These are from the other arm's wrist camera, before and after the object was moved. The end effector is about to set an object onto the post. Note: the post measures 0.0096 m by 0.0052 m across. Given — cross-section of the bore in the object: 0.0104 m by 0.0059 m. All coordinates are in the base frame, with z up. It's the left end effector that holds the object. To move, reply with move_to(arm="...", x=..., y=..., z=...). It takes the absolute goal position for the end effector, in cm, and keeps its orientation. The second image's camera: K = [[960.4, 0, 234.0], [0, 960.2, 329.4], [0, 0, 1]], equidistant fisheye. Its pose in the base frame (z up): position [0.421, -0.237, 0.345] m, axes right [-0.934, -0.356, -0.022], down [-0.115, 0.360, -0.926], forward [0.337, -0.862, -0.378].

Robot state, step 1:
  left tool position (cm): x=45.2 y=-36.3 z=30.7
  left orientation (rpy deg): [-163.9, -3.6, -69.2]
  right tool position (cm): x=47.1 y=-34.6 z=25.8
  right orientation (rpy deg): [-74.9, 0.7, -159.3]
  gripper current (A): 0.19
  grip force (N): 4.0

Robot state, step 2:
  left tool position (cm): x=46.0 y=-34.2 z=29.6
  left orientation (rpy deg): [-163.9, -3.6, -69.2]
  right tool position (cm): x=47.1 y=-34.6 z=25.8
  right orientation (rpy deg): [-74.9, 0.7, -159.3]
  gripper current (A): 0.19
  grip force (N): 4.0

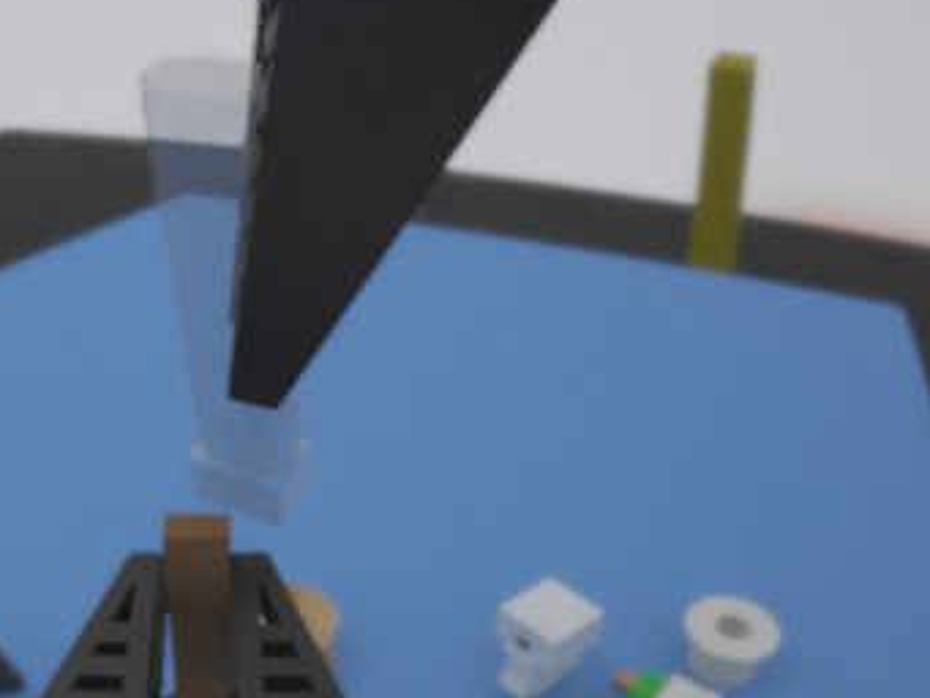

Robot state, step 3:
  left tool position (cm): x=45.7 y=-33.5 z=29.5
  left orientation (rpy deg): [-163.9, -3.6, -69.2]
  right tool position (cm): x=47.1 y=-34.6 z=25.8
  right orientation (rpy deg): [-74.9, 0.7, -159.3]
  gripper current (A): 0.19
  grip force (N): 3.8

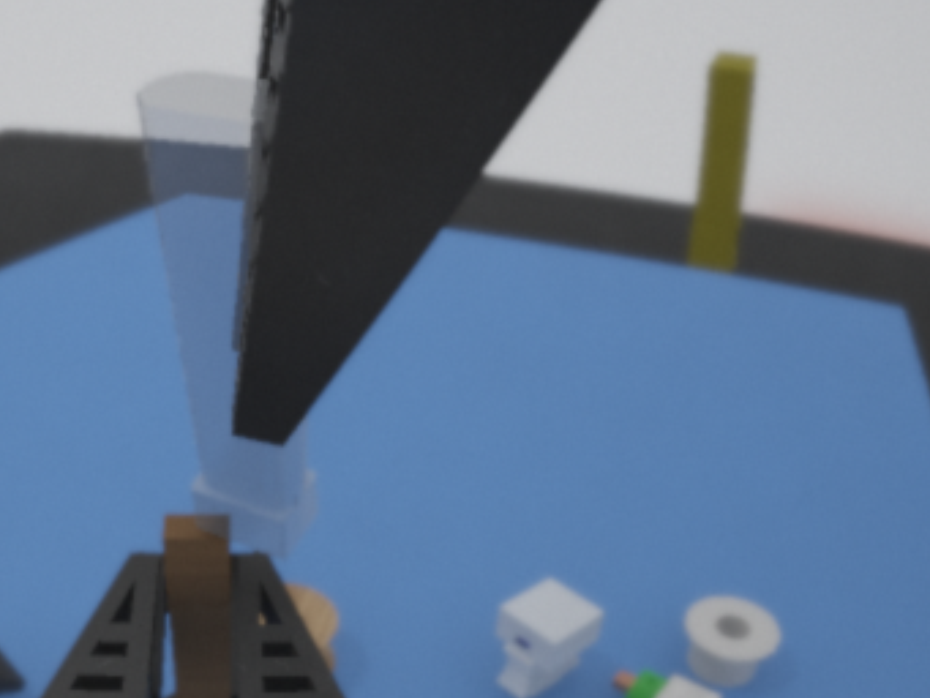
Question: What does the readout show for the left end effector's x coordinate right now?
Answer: 45.7

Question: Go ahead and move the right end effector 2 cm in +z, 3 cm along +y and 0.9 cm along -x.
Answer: move_to(arm="right", x=46.2, y=-31.6, z=27.8)

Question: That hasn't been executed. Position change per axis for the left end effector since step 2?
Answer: x=-0.3 y=0.7 z=-0.1

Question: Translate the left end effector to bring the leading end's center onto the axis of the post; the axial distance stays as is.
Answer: move_to(arm="left", x=46.5, y=-33.2, z=29.5)
